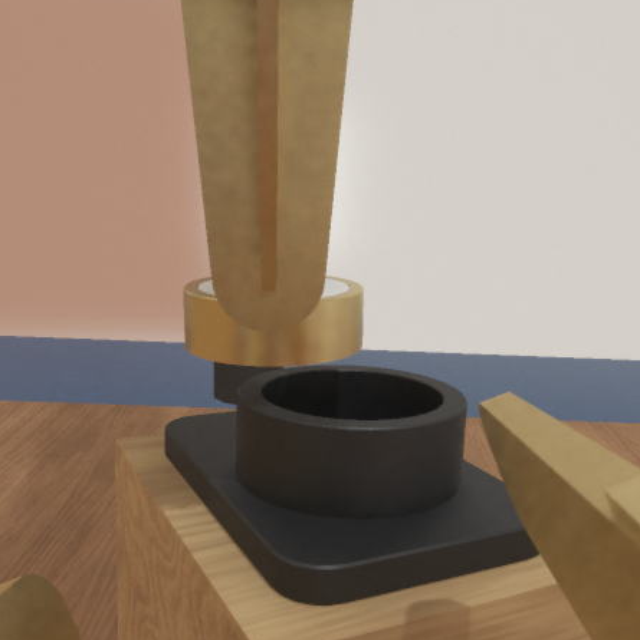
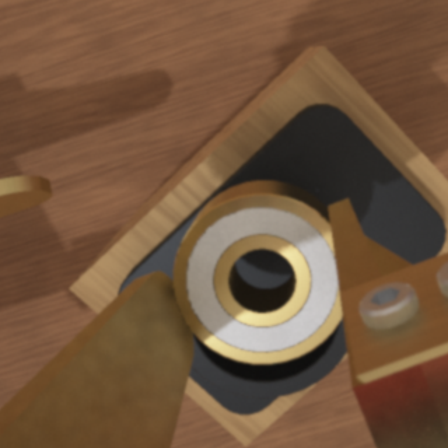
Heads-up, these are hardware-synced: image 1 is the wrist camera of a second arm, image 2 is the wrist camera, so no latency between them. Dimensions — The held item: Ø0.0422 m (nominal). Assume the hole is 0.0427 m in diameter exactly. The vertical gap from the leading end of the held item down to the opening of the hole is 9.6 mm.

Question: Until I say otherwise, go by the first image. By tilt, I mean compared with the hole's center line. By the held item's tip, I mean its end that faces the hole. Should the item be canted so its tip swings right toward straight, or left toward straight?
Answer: Left

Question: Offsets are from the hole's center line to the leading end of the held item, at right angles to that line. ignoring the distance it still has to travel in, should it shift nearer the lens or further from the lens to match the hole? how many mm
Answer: nearer the lens, 7 mm

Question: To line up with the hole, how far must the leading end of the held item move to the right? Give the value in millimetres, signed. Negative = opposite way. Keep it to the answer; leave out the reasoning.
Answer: 19

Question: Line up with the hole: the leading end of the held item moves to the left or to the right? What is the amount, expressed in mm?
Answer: right, 19 mm

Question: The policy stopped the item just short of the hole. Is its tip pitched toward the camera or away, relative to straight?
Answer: Its tip is pitched away from the camera.

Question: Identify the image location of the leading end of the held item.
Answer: [274, 343]

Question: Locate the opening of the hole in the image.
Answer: [352, 391]

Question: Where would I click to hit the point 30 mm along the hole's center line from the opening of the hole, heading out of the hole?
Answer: [358, 264]

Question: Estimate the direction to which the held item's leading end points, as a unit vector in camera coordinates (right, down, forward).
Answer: [-0.02, 0.97, 0.23]

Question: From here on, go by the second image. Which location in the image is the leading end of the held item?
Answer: [265, 259]

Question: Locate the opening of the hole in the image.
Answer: [265, 313]

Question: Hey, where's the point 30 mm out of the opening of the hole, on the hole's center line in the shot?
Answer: [262, 376]

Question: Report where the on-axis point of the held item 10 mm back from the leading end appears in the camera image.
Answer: [263, 274]

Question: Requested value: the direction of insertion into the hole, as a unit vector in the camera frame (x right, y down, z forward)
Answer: [-0.05, -0.16, 0.99]

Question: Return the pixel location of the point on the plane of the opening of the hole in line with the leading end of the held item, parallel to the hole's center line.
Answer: [266, 246]

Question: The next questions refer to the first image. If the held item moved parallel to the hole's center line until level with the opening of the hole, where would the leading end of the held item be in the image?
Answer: [273, 381]

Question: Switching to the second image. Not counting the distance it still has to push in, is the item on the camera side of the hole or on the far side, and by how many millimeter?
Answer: On the camera side, 20 mm.

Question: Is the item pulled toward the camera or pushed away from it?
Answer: pulled
